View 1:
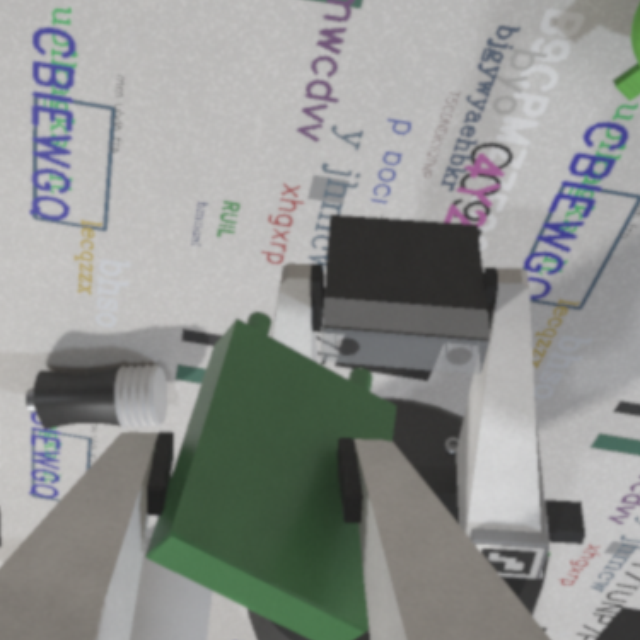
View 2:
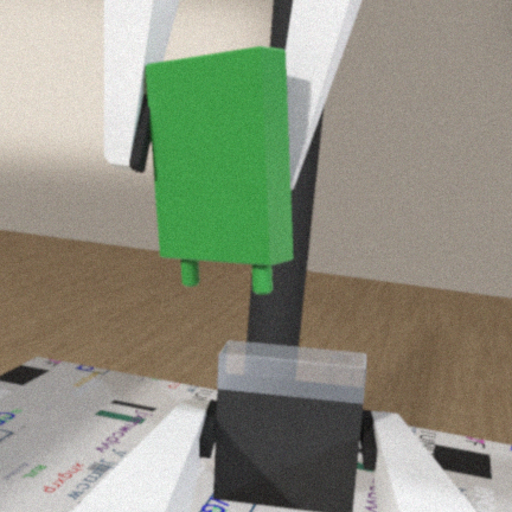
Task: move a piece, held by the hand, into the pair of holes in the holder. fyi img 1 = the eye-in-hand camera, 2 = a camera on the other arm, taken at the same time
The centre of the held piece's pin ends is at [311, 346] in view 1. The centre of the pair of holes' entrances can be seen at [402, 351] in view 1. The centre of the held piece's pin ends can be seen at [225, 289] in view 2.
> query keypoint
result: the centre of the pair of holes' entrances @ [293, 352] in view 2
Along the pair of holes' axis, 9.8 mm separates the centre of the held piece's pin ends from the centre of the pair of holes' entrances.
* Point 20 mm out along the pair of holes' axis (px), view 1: [404, 439]
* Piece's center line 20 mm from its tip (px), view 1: [291, 437]
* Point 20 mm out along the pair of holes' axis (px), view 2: [300, 255]
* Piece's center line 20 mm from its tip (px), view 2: [220, 195]
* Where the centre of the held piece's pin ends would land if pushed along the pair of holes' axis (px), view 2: [223, 332]
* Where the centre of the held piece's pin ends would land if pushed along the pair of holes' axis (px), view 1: [314, 306]

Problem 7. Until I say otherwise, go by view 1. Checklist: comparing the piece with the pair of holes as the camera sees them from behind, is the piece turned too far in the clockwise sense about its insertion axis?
Yes

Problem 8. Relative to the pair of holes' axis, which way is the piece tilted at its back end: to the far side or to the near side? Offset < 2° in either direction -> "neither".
neither

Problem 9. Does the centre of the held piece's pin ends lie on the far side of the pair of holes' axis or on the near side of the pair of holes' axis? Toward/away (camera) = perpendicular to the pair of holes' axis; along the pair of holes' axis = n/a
Near side

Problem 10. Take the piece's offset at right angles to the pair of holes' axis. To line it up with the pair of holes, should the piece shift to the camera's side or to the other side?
the other side

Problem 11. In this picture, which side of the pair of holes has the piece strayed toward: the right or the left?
It has strayed toward the left.

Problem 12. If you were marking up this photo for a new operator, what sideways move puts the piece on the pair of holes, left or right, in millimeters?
Right, 15.6 mm

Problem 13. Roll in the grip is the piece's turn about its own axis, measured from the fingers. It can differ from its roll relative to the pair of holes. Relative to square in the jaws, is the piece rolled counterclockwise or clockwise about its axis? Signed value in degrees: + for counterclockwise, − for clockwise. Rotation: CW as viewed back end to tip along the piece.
-28
